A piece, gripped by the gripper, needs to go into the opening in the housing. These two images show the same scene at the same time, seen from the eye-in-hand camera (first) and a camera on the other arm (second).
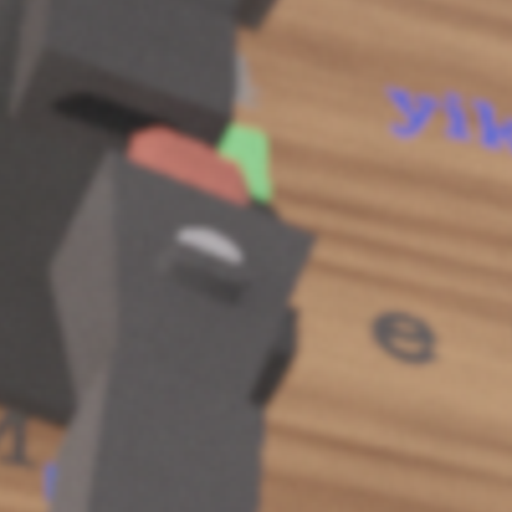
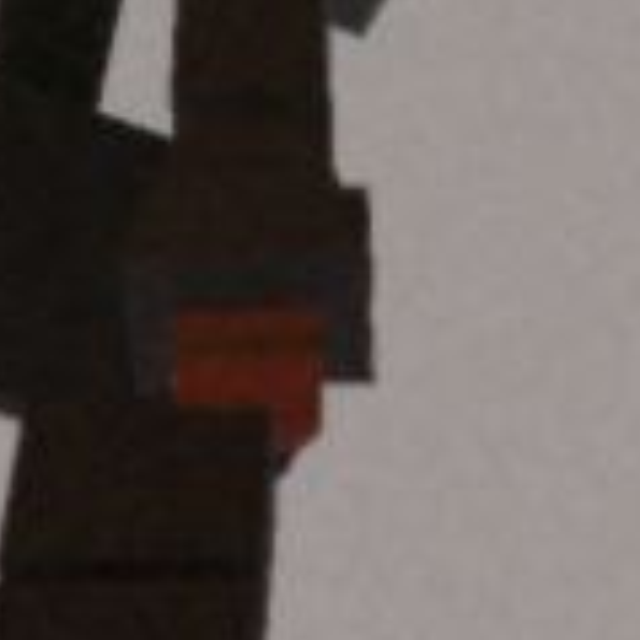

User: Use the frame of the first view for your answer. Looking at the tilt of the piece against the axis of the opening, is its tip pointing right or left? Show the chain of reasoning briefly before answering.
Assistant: Tip at (196, 152)
30 mm back along its center line: (154, 488)
If it were straight, that would be at (183, 493)
The difference has a component of 29.4 px left
At about 20.43 px/mm, that's 29.4 / 20.43 = 1.4 mm
Its rear end leans asin(1.4 / 30) = 3° that way, so its tip points right
Final answer: Right
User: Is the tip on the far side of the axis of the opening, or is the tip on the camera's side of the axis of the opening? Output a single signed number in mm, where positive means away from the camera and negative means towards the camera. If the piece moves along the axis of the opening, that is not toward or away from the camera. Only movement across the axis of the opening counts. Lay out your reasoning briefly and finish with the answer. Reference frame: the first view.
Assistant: Tip at (196, 152), opening at (122, 121)
Gap along the axis ≈ 0.9 mm
Pushed straight in, it lands at (196, 143)
Its miss has a component of 17.5 px away from the camera
Scale that way ≈ 14.68 px/mm
Offset = 17.5 / 14.68 = 1.2 mm
Final answer: 1.2
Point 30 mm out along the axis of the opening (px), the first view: (98, 457)
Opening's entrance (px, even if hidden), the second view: (152, 453)
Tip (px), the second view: (247, 445)
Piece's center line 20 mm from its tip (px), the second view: (251, 205)
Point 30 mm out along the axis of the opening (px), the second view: (198, 111)
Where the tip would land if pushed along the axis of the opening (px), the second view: (246, 457)
